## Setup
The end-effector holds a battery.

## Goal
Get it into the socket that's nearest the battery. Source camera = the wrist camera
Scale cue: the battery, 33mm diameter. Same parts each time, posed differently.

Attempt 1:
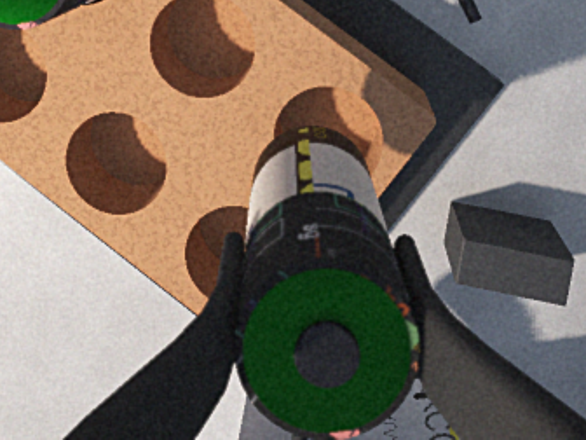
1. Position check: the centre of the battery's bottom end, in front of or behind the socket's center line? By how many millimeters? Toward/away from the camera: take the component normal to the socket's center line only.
0.3 mm behind

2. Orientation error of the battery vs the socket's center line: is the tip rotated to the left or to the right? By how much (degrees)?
5.3° left

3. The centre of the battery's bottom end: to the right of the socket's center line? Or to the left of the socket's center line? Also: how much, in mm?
3.9 mm left

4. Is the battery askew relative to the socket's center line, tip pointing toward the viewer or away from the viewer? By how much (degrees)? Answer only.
1.5° away

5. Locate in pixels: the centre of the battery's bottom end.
(311, 183)

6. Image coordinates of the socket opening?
(327, 140)

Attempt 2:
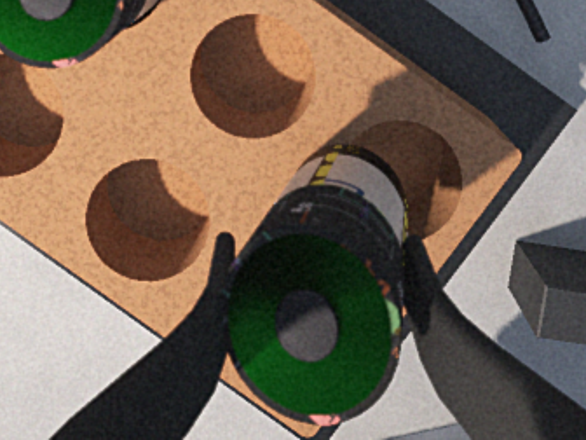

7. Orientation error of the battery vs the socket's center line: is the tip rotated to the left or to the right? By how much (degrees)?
9.4° right

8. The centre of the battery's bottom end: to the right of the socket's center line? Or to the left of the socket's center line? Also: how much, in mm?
15.9 mm left

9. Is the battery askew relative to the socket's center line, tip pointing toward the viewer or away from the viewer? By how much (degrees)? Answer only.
12.9° away

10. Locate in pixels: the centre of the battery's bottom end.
(347, 205)

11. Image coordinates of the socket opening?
(399, 182)

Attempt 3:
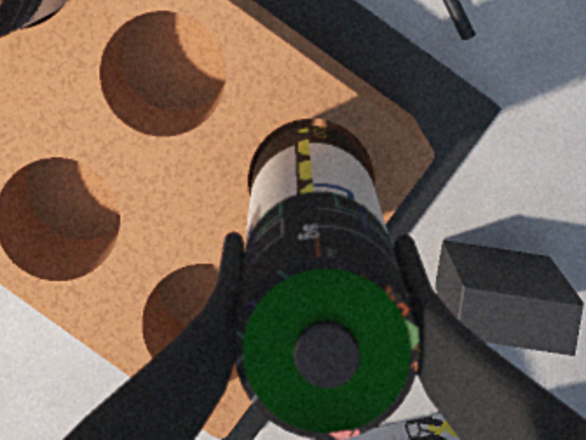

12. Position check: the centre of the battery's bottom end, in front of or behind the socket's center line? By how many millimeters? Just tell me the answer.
0.0 mm

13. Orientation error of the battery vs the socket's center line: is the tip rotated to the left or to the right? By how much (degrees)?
0.0°

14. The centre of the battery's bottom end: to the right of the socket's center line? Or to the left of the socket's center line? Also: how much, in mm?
0.0 mm

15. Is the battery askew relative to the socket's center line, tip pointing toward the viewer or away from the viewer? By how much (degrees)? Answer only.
0.0°

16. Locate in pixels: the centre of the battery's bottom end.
(311, 183)

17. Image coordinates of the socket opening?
(311, 181)
